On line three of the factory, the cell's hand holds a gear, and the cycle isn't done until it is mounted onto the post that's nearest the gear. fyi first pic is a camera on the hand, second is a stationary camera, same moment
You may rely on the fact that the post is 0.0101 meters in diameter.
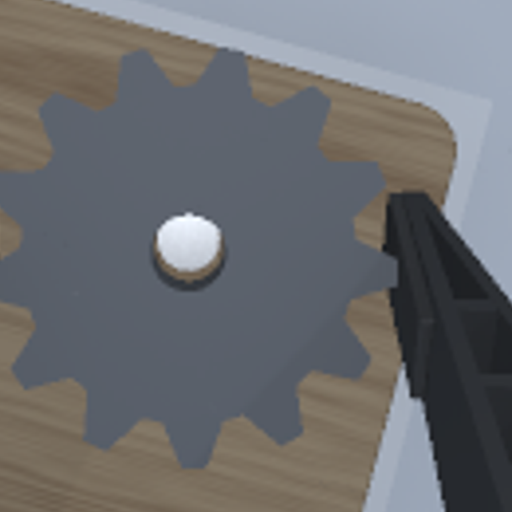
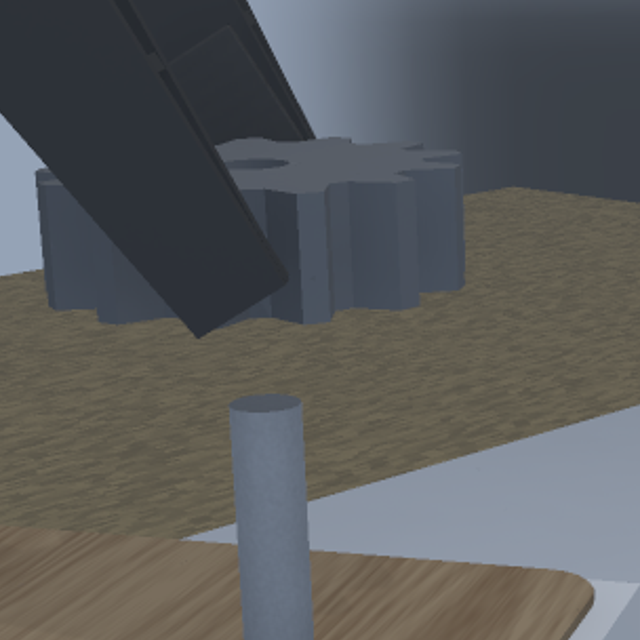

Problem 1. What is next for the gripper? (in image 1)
It's lined up and straight, so push it straight on.
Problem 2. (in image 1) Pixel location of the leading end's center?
(188,245)
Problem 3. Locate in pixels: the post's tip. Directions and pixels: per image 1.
(188,239)
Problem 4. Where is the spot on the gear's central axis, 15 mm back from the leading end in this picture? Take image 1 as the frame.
(188,252)
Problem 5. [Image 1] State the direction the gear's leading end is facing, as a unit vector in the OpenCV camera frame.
[0.00, 0.08, 1.00]
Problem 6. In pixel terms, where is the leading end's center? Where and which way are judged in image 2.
(258,283)
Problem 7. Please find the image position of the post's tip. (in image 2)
(265,403)
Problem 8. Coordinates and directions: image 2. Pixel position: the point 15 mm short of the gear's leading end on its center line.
(251,173)
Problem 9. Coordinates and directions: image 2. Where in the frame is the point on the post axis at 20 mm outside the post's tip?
(256,261)
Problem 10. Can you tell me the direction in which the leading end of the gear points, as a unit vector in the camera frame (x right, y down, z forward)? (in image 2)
[0.03, 0.96, 0.28]
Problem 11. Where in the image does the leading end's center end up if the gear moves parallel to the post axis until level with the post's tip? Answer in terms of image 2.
(265,403)
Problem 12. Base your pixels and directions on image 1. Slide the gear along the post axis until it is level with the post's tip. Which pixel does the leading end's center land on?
(188,239)
